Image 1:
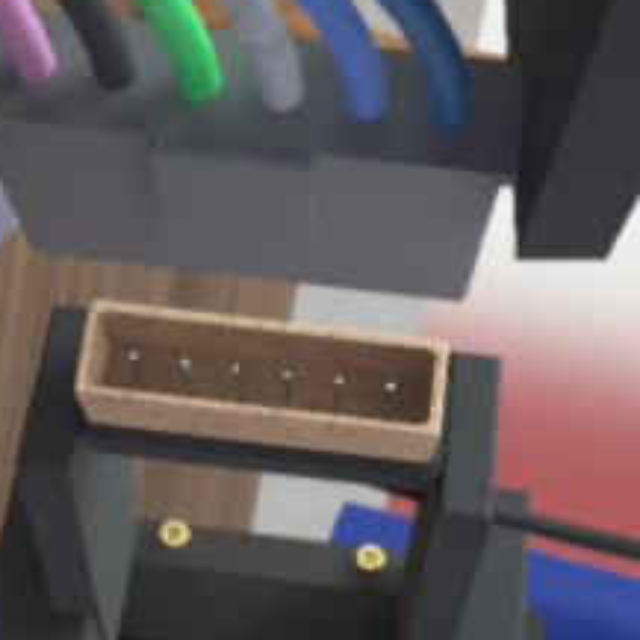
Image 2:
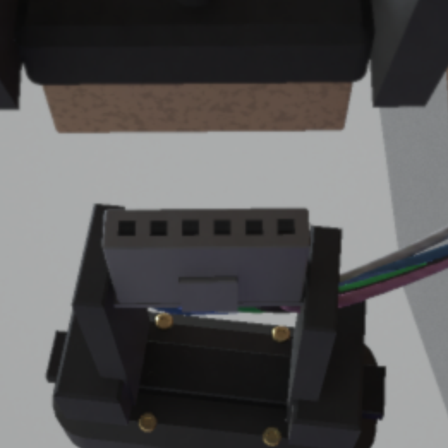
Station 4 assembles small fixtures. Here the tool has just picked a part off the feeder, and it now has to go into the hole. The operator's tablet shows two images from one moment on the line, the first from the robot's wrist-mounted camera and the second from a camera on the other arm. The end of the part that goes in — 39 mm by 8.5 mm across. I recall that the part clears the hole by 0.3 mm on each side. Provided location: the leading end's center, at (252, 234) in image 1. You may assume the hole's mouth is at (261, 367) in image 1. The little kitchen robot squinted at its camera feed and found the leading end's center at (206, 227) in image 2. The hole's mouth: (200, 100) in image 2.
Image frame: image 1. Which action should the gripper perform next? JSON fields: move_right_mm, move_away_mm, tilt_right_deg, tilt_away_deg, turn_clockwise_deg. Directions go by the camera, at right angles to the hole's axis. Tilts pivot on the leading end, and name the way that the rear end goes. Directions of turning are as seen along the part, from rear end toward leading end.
{"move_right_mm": -0.3, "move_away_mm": 0.0, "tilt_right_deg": 0, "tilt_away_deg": 0, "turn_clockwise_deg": 0}
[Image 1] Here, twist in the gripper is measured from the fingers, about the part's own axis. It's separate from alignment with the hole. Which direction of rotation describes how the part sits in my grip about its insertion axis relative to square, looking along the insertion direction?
Clockwise
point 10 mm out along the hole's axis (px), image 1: (259, 341)
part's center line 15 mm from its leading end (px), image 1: (247, 164)
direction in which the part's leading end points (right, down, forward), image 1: [0.00, 0.29, 0.96]
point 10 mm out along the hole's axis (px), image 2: (202, 137)
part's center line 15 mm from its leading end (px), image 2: (208, 261)
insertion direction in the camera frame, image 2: [0.00, -0.51, -0.86]
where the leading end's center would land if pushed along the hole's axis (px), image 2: (199, 100)
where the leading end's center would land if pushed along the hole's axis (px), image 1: (263, 367)
